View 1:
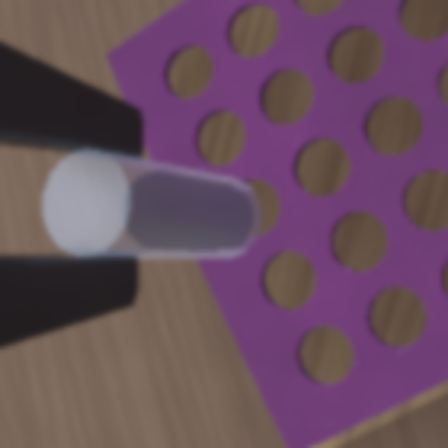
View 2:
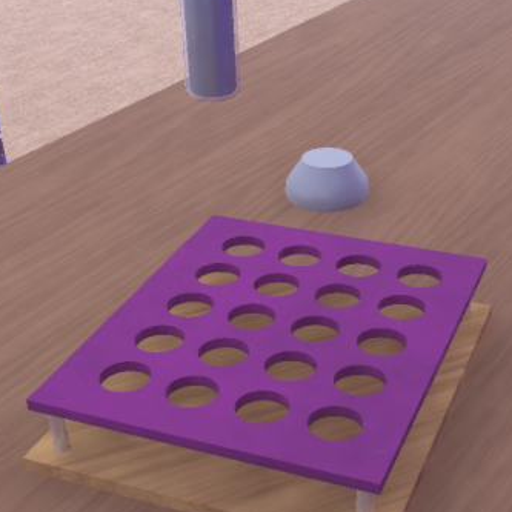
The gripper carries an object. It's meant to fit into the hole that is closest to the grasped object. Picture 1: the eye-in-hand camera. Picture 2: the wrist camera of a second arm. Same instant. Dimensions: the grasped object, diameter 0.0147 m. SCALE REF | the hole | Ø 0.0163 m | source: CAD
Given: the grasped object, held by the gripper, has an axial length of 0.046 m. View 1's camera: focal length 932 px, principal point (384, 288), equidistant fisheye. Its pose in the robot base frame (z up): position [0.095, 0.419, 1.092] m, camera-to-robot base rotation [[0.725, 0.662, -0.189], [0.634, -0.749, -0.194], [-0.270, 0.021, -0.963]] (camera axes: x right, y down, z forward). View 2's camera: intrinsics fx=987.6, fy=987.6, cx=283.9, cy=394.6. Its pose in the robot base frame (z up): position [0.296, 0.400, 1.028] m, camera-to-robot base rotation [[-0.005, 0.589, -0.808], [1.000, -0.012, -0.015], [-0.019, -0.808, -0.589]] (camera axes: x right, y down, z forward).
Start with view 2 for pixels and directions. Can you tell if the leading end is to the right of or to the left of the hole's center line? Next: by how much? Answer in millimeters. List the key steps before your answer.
Leading end at (213, 93), hole at (223, 351)
Gap along the axis ≈ 82.5 mm
Pushed straight in, it lands at (229, 350)
Its miss has a component of 6.2 px to the right
Scale that way ≈ 3.16 px/mm
Offset = 6.2 / 3.16 = 2.0 mm
=> 2.0 mm right
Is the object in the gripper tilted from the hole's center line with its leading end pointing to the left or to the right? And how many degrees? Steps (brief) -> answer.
Leading end at (213, 93)
20 mm back along its center line: (208, 16)
If it were straight, that would be at (208, 16)
The difference has a component of 0.0 px to the left
At about 3.91 px/mm, that's 0.0 / 3.91 = 0.0 mm
Its tail end leans asin(0.0 / 20) = 0° that way
=> 0°
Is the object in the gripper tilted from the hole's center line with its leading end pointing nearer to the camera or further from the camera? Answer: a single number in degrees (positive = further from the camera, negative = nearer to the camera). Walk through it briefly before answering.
If it were straight, the object would be seen about 71° from end-on
It's seen about 71° from end-on
Its tail end leans 71 - 71 = 0°
=> 0
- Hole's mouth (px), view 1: (358, 241)
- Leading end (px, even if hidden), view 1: (227, 218)
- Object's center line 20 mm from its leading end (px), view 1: (175, 212)
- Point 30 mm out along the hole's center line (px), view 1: (320, 237)
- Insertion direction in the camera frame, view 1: [0.27, -0.02, 0.96]
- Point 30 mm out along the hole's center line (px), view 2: (217, 268)
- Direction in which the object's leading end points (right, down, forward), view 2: [0.02, 0.81, 0.59]
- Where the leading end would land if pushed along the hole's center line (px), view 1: (360, 233)
